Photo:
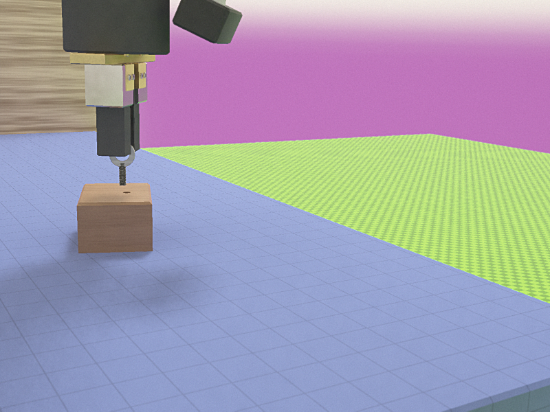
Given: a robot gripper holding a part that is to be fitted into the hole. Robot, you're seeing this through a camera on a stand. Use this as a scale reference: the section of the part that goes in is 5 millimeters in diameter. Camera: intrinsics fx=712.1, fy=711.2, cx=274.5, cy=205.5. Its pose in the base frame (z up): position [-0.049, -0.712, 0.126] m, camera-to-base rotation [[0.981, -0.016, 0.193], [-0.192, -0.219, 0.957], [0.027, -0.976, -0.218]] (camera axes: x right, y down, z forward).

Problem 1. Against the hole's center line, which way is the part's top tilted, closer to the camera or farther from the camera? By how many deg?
Hard to tell from this view: somewhere between 30° closer and 4° farther. A closer look or another angle would help.
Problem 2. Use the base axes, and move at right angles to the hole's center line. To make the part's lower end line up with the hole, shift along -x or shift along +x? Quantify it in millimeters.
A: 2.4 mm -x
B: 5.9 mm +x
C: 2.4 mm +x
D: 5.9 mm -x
C
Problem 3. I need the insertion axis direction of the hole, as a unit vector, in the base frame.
[0.00, 0.00, -1.00]
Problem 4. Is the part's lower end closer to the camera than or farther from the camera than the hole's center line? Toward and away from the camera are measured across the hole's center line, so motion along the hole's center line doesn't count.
closer
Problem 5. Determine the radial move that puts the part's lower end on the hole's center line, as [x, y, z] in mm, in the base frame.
[2.4, 11.7, 0.0]
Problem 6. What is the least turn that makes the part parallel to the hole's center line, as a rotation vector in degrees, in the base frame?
[0, 0, 0]
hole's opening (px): [126, 192]
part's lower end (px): [122, 185]
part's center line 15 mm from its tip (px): [122, 163]
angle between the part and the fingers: 0°
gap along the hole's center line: 7.4 mm
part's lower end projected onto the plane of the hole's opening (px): [122, 195]
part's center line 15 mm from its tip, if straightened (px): [122, 163]
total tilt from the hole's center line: 0°
